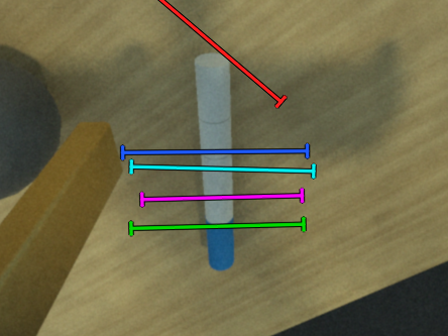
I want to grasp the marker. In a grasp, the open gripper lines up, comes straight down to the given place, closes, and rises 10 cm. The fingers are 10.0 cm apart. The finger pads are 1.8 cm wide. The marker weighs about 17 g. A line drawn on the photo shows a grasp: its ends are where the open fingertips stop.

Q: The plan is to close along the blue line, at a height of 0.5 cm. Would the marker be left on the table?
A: No
